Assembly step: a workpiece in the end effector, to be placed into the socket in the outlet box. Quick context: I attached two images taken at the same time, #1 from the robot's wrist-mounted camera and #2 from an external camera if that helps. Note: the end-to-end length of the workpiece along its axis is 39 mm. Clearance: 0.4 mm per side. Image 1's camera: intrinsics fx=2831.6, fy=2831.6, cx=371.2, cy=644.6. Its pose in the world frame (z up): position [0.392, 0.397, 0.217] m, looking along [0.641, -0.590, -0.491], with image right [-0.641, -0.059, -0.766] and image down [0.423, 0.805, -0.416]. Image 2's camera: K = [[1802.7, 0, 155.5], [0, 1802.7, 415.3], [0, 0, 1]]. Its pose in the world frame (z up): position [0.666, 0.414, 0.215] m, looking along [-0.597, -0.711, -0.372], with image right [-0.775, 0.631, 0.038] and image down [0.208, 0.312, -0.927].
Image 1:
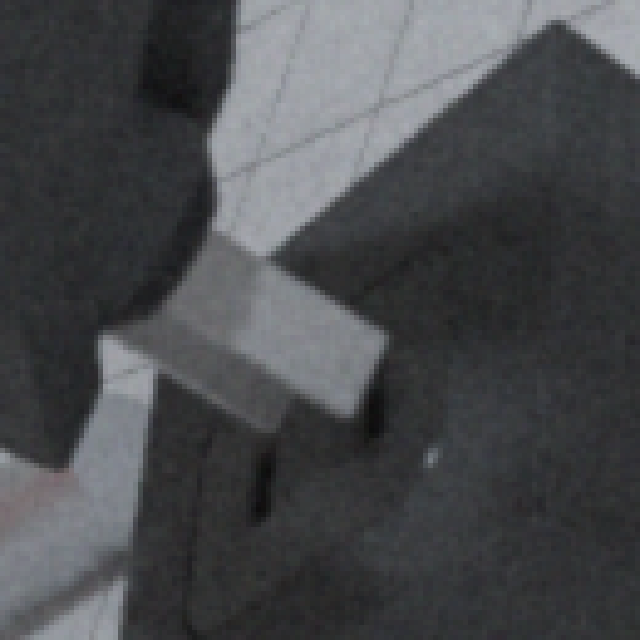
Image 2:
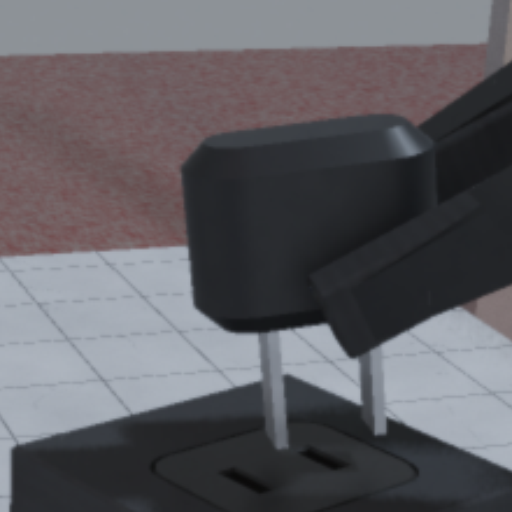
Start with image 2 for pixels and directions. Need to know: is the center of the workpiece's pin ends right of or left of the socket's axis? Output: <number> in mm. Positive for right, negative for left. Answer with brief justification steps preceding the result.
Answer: Tip at (326, 435), socket at (284, 468)
Gap along the axis ≈ 3.4 mm
Pushed straight in, it lands at (324, 460)
Its miss has a component of 38.4 px right
Scale that way ≈ 7.91 px/mm
Offset = 38.4 / 7.91 = 4.9 mm
Answer: 4.9
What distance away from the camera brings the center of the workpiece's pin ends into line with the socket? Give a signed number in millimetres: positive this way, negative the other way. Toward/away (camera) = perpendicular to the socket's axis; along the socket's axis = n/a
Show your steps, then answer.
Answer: Image 2: tip at (326, 435), socket at (284, 468)
Image 1: tip at (330, 389), socket at (315, 442)
Let g be the gap along the axis, d the offset away from image 2's camera, and s the offset to the right in image 2
s ≈ 4.8 mm
In image 2 it looks 4.6 mm out along the axis: 0.92 g + 0.4 d = 4.6
In image 1 it looks -3.8 mm across the axis (down is positive): -1.0 d - 0.02 s = -3.8
Solving: g = 3.4 mm, d = 3.7 mm
Answer: -3.7
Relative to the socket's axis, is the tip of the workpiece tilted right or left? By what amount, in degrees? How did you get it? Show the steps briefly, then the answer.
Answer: Tip at (326, 435)
30 mm back along its center line: (310, 205)
If it were straight, that would be at (344, 206)
The difference has a component of 33.7 px left
At about 8.3 px/mm, that's 33.7 / 8.3 = 4.1 mm
Its tail end leans asin(4.1 / 30) = 8° that way, so its tip points right
Answer: Right, 8 deg
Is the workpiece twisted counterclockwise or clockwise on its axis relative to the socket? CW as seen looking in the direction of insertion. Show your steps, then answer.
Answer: Across its tip, its midline runs from (271, 443) to (380, 427)
Matched to the socket, that would run from (285, 452) to (365, 419)
So it's rolled about 30° clockwise
Answer: Clockwise
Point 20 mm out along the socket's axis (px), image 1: (90, 312)
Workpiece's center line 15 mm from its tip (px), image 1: (152, 281)
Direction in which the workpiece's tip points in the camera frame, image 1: [0.81, 0.46, 0.37]
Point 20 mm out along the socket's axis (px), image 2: (295, 318)
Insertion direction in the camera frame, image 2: [-0.04, 0.93, 0.37]
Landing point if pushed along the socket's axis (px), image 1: (368, 411)
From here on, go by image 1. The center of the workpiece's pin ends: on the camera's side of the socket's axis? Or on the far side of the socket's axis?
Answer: Camera's side
